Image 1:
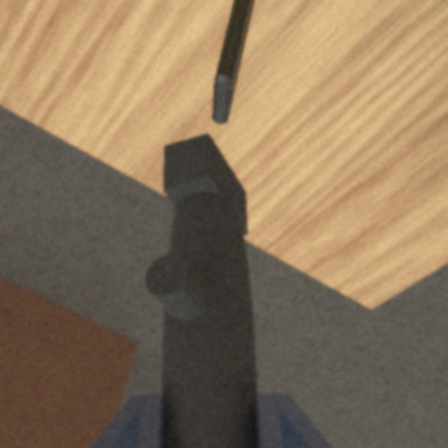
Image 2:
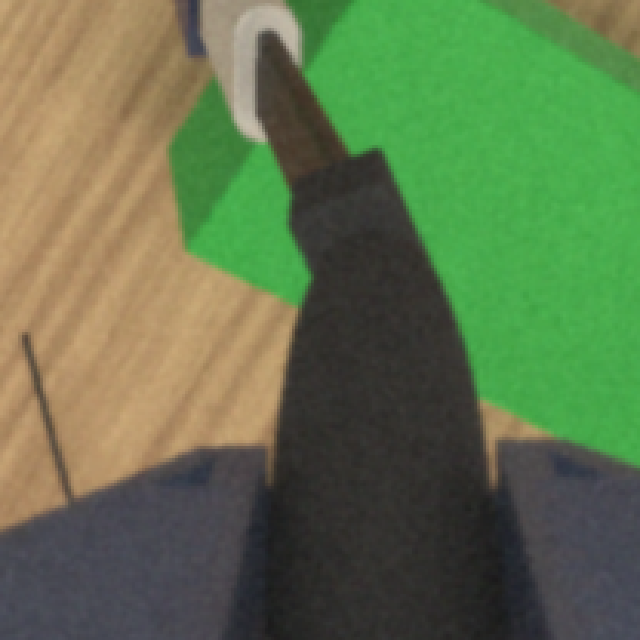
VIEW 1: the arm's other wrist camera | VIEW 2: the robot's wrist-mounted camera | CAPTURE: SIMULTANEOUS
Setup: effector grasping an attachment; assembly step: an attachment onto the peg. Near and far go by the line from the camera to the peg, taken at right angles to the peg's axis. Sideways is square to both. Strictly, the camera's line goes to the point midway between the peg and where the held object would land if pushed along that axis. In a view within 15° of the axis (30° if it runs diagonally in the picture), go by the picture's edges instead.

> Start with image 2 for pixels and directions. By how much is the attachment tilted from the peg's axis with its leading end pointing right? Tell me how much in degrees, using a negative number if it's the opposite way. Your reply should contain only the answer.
10
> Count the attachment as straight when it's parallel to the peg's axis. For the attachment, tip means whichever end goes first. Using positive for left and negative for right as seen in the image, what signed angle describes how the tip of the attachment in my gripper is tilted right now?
-10°
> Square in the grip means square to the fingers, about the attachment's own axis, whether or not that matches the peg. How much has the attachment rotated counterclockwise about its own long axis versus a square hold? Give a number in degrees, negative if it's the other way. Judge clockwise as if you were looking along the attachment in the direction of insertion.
22
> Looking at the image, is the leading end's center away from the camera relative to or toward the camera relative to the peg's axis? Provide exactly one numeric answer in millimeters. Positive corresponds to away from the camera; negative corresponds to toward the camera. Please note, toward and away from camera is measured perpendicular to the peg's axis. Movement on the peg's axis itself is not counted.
-2.5
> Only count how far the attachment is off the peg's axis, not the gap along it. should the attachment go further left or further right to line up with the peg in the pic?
further left
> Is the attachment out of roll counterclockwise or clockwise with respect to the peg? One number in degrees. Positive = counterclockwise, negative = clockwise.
24
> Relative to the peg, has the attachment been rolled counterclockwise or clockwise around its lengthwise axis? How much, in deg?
counterclockwise, 24°
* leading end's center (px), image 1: (206, 169)
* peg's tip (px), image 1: (220, 103)
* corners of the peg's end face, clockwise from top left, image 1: (217, 81), (226, 82), (223, 124), (215, 123)
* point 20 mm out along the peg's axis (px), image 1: (201, 185)
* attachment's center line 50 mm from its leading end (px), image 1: (210, 434)
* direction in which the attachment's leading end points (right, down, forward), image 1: [0.00, -0.82, 0.57]
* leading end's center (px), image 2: (376, 254)
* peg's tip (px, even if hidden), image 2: (346, 230)
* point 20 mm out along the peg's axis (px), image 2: (388, 310)
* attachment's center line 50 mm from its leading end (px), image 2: (384, 573)
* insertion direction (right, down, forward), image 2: [-0.19, -0.17, 0.97]
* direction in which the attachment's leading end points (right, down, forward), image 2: [0.00, -0.18, 0.98]
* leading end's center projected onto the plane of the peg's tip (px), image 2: (348, 202)
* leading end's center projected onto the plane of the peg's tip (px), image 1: (219, 113)
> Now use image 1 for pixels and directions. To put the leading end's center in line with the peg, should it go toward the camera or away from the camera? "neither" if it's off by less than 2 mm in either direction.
toward
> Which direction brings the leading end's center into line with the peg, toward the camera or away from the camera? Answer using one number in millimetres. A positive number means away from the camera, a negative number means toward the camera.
-2.9
